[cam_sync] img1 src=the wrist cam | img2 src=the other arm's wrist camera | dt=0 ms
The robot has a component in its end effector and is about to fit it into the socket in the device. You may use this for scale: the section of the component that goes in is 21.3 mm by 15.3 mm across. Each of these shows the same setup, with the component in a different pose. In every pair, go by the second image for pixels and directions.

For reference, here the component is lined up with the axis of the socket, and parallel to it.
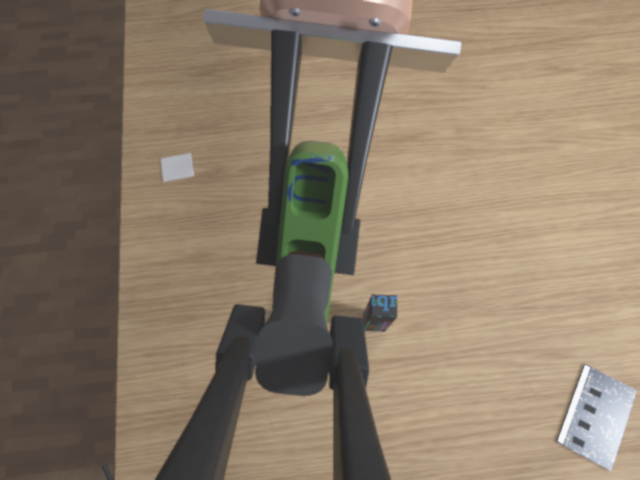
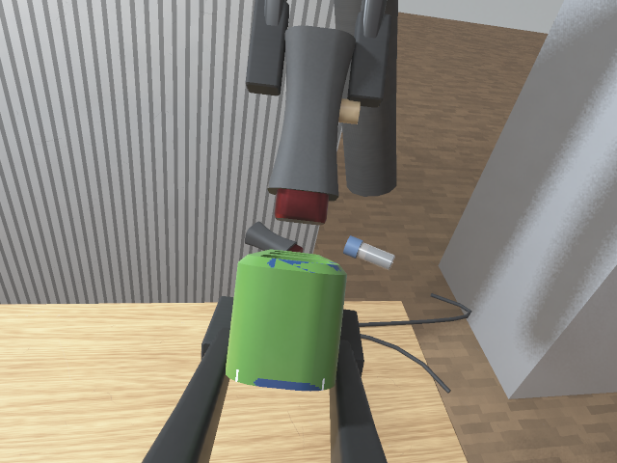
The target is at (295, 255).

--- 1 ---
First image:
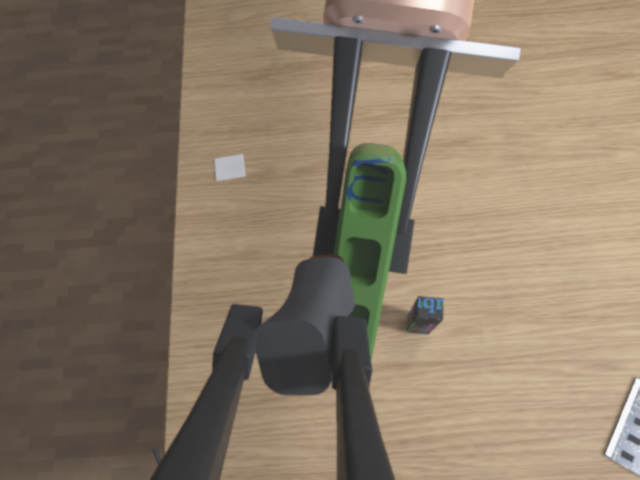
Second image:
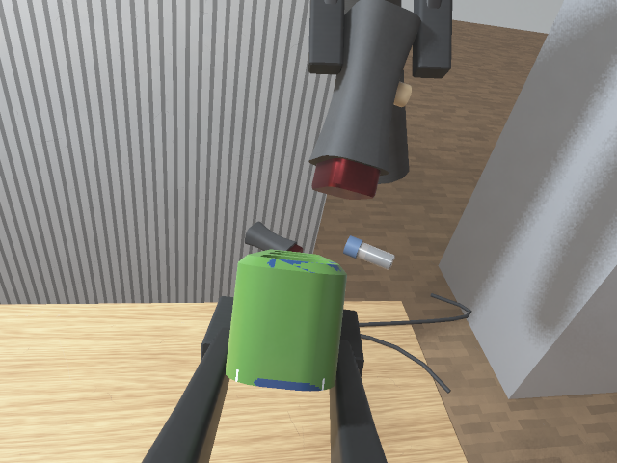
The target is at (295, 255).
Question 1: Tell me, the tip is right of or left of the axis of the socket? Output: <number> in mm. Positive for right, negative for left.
11.7

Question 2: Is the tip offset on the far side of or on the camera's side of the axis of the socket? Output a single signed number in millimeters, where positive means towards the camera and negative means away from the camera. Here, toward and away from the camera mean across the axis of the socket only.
-0.9

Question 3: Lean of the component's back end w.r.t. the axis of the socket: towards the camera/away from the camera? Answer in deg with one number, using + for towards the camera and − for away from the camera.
0

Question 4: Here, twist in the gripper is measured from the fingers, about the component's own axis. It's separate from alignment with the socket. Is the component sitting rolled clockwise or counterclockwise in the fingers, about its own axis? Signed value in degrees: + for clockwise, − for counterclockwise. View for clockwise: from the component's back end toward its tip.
-17

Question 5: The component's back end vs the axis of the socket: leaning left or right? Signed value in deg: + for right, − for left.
6
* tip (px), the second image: (341, 193)

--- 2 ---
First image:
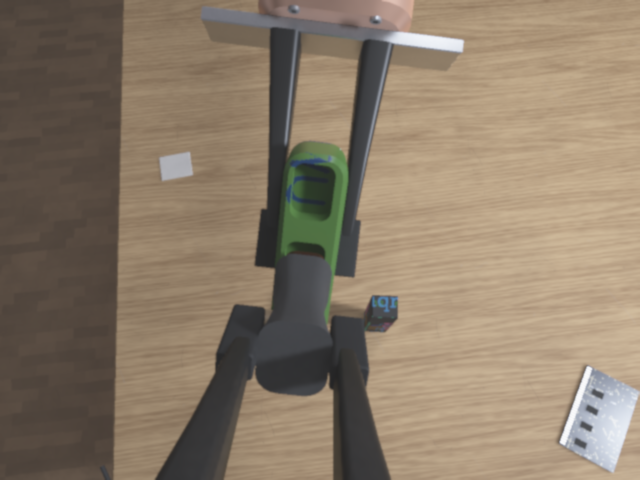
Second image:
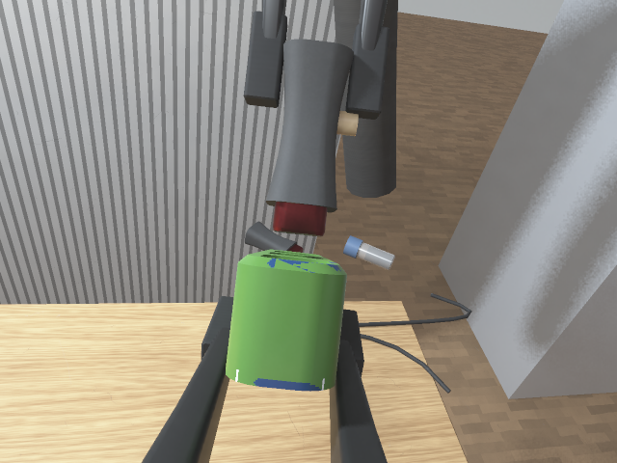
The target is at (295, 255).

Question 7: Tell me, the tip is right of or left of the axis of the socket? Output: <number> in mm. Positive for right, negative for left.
-0.1

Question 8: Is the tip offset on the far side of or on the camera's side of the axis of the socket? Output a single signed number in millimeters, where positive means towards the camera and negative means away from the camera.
-0.3

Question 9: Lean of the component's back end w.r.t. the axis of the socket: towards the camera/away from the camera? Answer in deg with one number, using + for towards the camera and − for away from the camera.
0

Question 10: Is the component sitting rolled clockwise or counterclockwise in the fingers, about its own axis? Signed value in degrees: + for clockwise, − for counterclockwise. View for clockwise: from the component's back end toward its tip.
0

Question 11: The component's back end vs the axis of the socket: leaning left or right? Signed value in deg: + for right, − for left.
0
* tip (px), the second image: (298, 233)
